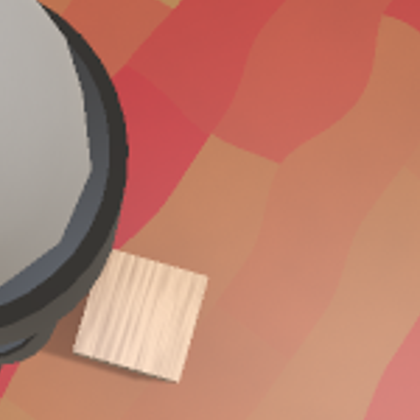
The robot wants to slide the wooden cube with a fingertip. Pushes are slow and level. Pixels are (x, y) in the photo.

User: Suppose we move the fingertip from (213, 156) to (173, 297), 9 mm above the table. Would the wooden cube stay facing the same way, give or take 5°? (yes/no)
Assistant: no

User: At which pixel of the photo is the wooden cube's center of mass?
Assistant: (138, 317)

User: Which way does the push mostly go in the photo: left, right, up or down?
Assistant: down
